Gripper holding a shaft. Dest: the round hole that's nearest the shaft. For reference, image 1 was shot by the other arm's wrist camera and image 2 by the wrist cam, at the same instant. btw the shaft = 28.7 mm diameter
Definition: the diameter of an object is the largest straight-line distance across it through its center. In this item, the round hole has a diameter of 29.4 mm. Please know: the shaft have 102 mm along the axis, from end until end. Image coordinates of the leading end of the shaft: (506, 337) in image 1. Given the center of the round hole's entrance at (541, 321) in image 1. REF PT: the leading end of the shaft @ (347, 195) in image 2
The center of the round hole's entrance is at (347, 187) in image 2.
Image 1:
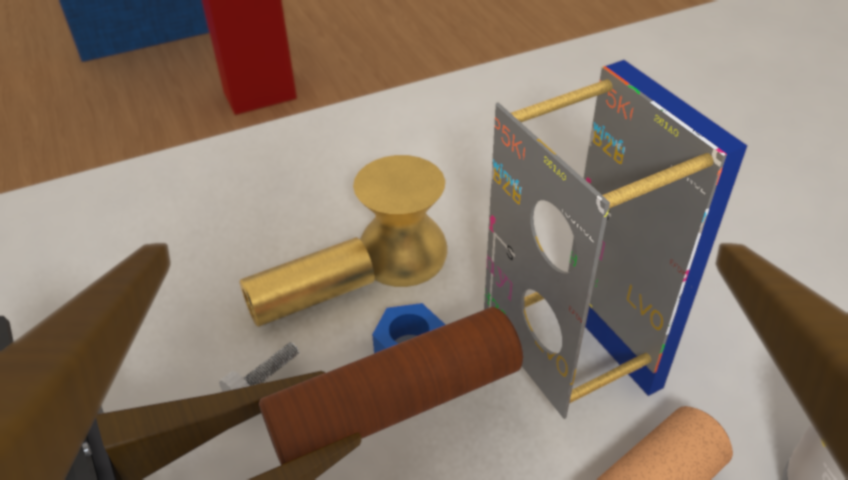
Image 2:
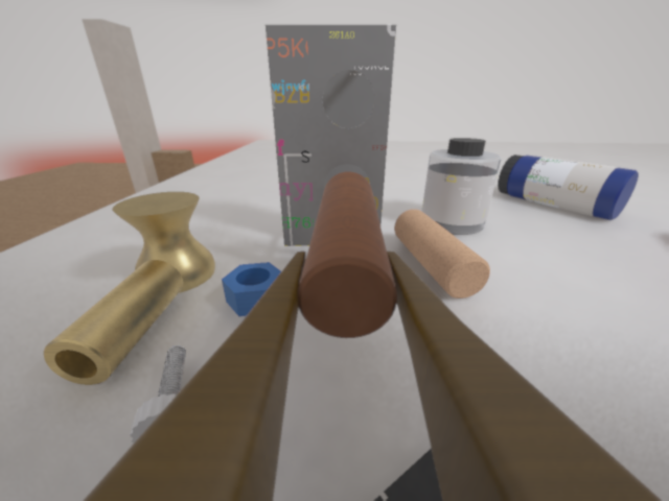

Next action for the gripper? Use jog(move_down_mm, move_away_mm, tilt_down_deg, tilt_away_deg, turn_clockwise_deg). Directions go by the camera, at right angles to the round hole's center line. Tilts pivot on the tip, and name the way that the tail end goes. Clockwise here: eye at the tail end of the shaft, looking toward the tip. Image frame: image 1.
jog(-0.1, -0.2, 2, -2, 0)
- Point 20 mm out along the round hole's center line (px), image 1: (501, 340)
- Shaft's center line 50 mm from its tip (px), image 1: (397, 383)
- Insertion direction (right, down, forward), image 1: [0.88, -0.35, 0.32]
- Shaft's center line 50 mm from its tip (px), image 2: (347, 229)
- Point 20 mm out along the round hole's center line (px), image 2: (348, 196)
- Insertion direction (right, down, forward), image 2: [0.00, -0.46, 0.89]
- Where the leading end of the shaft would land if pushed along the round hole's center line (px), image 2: (346, 187)
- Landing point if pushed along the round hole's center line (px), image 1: (540, 322)
